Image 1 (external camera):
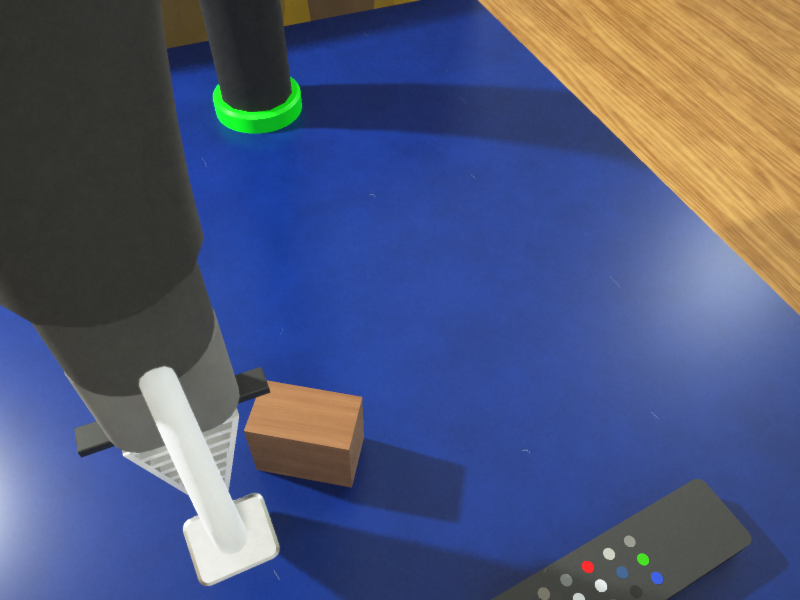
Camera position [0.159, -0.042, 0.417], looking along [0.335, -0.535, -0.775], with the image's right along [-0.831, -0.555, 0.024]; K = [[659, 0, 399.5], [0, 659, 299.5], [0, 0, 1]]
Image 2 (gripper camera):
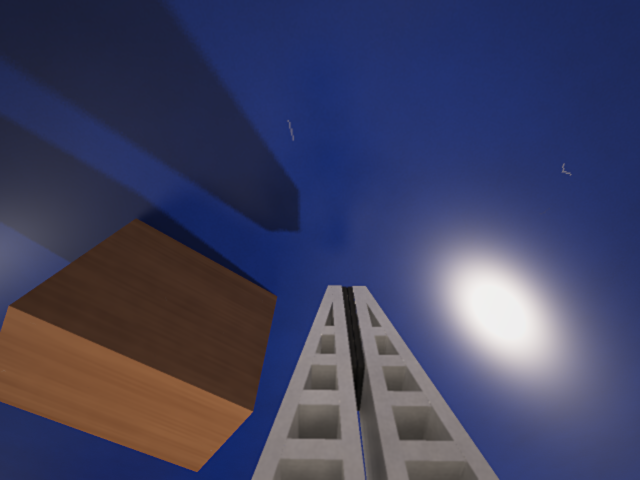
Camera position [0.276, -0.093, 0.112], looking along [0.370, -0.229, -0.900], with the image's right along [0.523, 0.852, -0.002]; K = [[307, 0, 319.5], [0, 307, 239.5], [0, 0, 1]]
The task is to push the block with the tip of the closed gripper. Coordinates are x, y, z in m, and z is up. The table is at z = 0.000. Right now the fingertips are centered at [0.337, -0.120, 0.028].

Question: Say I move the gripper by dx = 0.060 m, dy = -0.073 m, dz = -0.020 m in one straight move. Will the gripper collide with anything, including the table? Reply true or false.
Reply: false

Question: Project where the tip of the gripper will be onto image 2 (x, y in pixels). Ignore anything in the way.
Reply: [278, 419]
